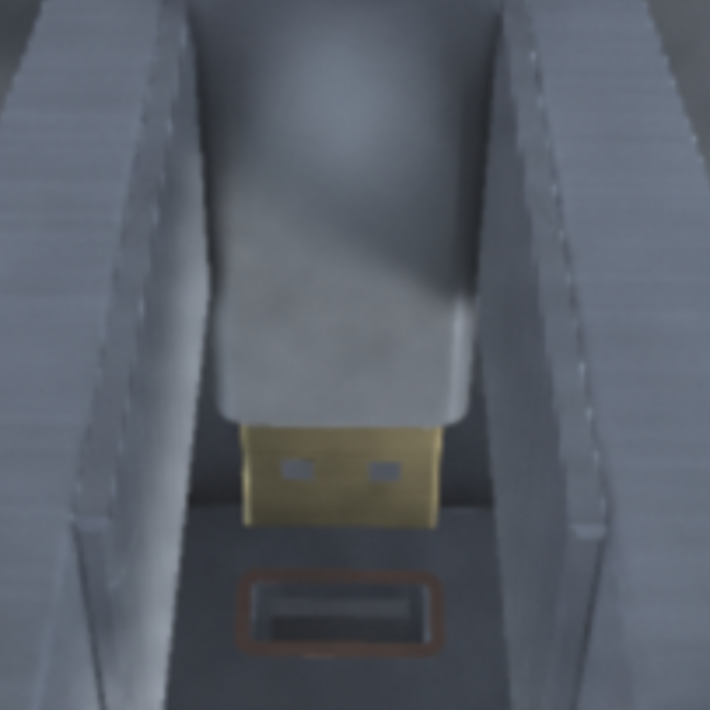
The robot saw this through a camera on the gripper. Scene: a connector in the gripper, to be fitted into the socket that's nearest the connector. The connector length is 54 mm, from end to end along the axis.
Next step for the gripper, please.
It's lined up and straight, so slide it straight in.
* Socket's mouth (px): x=339, y=612
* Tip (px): x=341, y=500
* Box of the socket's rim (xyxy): [249, 581, 429, 643]
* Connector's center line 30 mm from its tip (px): x=344, y=137
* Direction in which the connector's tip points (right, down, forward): [0.00, 0.80, 0.60]
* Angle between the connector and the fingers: 90°
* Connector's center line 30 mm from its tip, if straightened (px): x=344, y=137
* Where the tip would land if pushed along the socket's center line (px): x=339, y=611
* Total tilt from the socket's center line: 0°
